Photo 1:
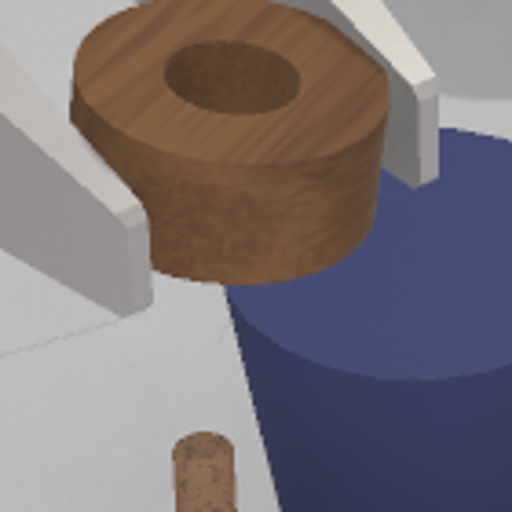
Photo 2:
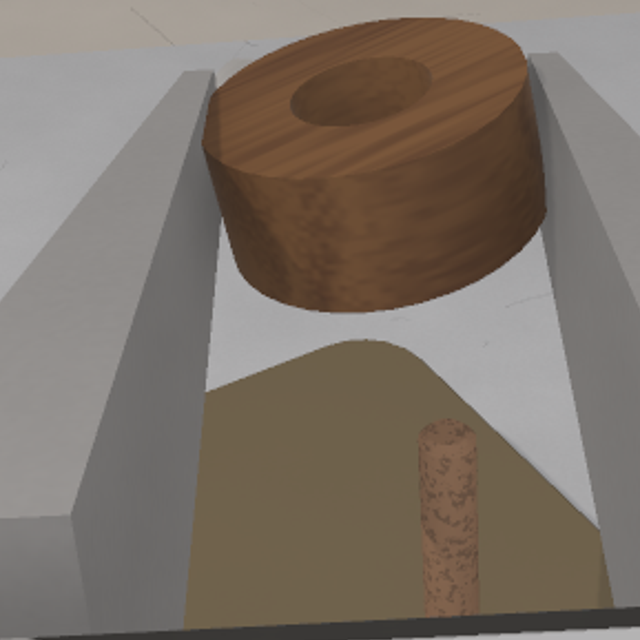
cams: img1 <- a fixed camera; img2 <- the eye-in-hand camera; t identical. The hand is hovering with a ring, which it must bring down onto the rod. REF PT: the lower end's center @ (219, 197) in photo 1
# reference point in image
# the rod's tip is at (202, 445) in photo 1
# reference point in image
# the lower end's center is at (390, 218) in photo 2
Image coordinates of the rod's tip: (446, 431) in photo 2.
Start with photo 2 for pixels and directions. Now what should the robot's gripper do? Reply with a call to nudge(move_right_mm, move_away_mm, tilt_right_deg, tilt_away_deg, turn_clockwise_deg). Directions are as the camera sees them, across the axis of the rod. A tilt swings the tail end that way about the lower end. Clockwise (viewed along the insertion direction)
nudge(4.7, 2.5, 9, 0, 0)
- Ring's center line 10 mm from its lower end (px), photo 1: (229, 108)
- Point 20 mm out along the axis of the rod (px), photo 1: (193, 287)
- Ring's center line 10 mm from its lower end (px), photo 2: (368, 124)
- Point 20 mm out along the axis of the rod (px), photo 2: (442, 266)
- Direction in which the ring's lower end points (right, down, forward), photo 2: [0.20, 0.88, 0.43]
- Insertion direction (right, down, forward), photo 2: [0.04, 0.90, 0.43]
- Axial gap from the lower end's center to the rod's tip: 27.2 mm
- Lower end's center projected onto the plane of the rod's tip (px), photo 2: (400, 449)
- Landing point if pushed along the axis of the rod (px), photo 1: (230, 413)
